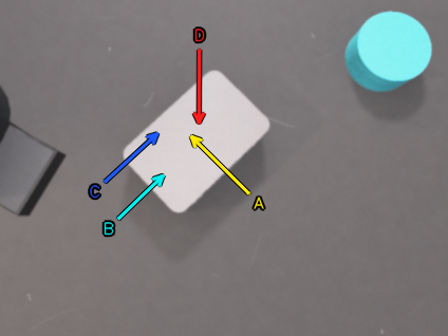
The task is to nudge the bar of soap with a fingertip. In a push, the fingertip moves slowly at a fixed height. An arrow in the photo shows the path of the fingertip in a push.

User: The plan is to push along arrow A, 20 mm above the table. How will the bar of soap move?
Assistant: It slides along with almost no turn.
